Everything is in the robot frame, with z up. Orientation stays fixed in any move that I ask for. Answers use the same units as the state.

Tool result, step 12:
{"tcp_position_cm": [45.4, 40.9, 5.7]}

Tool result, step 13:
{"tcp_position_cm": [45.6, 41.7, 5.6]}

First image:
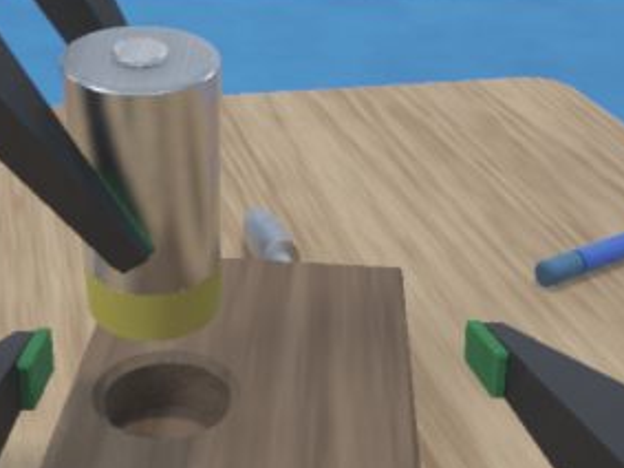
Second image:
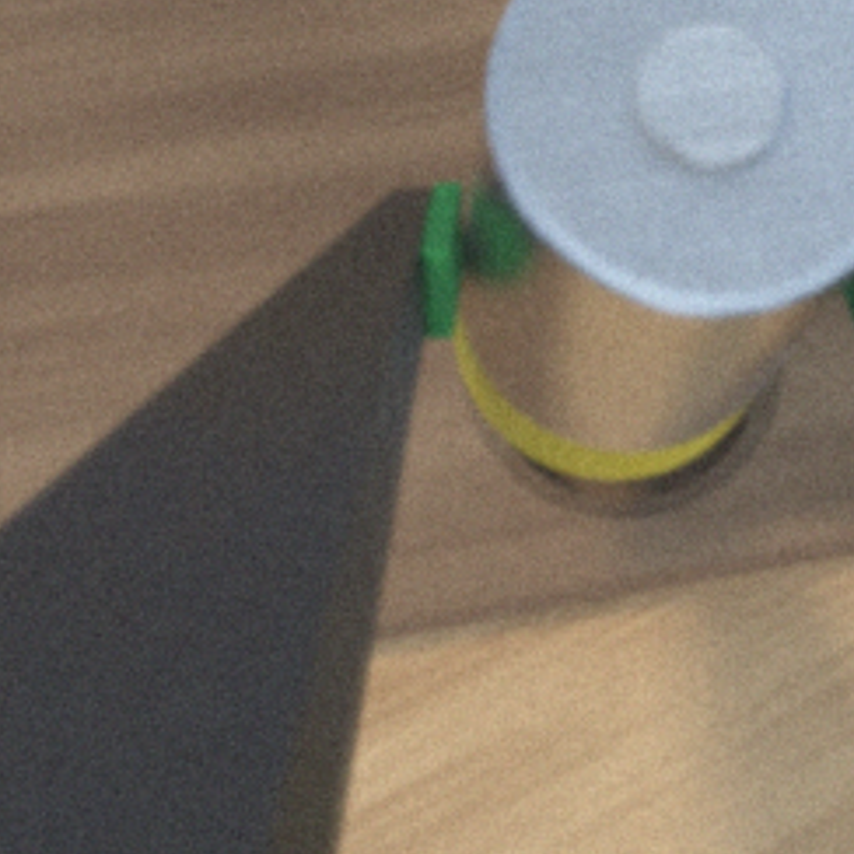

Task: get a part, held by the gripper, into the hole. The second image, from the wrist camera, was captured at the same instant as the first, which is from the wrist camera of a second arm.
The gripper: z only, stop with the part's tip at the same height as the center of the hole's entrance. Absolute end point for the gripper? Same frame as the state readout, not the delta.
[45.6, 41.7, 3.5]
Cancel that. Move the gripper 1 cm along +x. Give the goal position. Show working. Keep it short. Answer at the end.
Now at [45.6, 41.7, 5.6]
Move by [1.0, 0.0, 0.0]
x: 45.6 + 1.0 = 46.6
y: 41.7 + 0.0 = 41.7
z: 5.6 + 0.0 = 5.6
Answer: [46.6, 41.7, 5.6]
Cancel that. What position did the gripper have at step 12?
[45.4, 40.9, 5.7]
